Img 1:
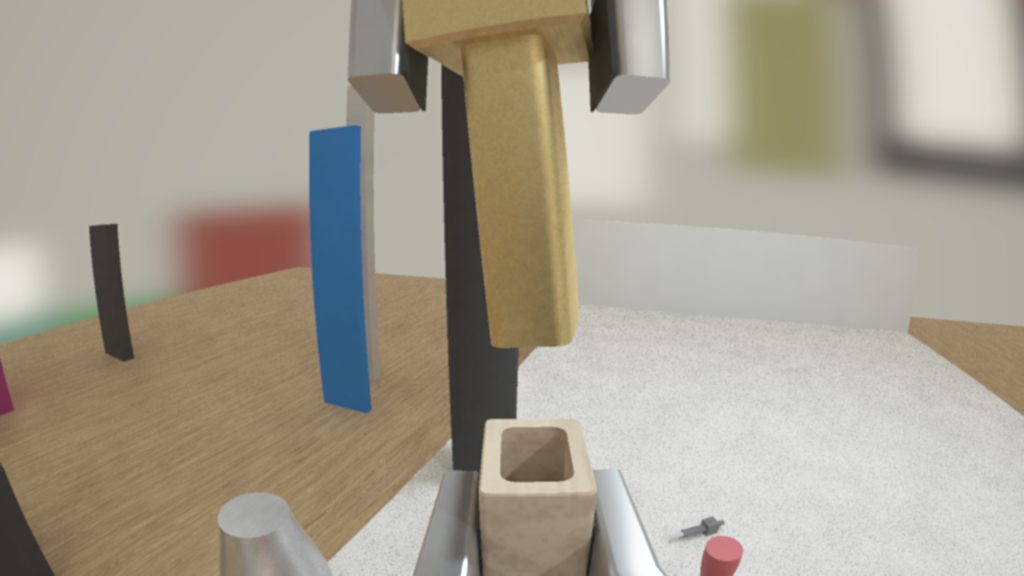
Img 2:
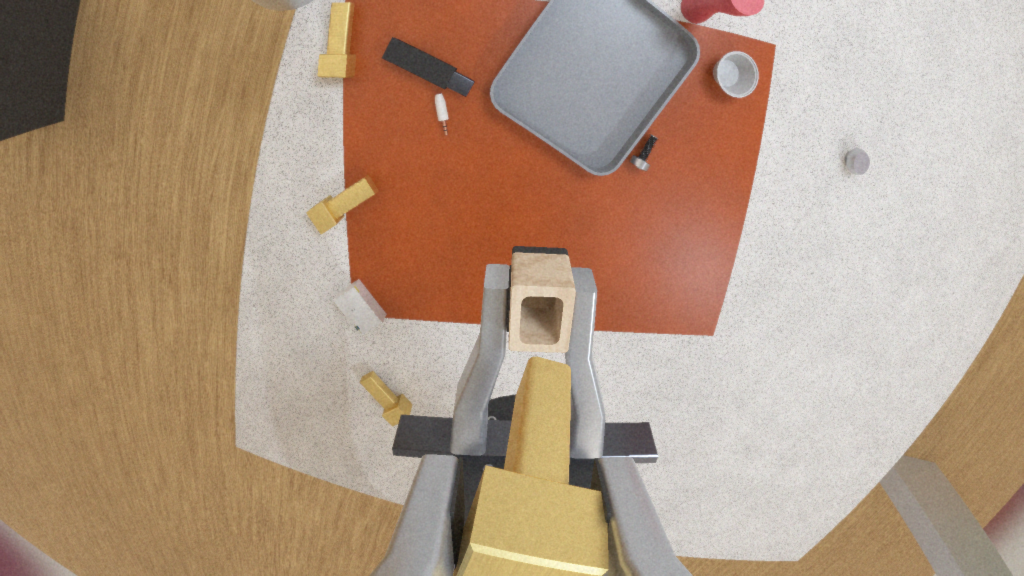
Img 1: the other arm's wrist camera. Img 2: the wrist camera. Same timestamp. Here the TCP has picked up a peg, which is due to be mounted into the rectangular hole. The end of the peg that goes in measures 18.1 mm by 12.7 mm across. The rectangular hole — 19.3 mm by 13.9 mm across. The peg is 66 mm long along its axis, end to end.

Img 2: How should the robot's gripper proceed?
Swing the peg's tail end 5° to the right and 3° further from the camera, pivoting on its tip. Twist it 12° anticlockwise, as seen from its tail end. Shift the peg 1 mm to the right and 3 mm nearer to the camera. Then slide it straight in.

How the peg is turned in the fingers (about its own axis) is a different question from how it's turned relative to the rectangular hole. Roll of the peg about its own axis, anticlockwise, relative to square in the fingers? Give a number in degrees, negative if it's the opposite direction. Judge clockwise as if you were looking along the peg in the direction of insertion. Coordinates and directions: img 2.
-13

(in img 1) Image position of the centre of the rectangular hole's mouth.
(535, 452)

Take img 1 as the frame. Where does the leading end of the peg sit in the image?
(538, 328)

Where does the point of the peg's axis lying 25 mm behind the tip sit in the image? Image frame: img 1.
(524, 176)

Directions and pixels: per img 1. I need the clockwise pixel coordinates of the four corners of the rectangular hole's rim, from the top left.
(501, 426), (565, 426), (576, 481), (499, 482)

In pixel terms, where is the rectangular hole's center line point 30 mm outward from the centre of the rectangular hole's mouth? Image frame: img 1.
(538, 307)

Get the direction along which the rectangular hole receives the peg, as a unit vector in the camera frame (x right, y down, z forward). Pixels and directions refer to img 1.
[0.00, 0.97, 0.26]

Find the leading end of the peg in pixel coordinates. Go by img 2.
(542, 384)

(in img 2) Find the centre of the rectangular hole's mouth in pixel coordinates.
(540, 321)

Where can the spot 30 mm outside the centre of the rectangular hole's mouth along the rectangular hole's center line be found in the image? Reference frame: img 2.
(544, 380)

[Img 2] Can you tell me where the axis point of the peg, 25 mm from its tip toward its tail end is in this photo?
(536, 445)

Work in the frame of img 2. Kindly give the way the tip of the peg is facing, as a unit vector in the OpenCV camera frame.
[0.11, -0.46, 0.88]

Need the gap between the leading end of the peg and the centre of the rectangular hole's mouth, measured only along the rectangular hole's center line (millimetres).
27

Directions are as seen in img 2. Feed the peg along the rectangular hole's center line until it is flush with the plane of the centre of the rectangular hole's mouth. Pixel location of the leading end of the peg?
(539, 330)

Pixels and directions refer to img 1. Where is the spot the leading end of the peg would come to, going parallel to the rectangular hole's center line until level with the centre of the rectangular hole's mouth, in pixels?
(535, 462)

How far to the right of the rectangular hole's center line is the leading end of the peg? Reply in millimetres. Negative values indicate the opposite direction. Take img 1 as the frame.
0

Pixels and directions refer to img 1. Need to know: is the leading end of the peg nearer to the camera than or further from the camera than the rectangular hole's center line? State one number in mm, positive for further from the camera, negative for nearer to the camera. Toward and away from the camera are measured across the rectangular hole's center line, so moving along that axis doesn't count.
-4

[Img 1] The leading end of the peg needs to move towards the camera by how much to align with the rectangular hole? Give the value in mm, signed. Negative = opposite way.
-4
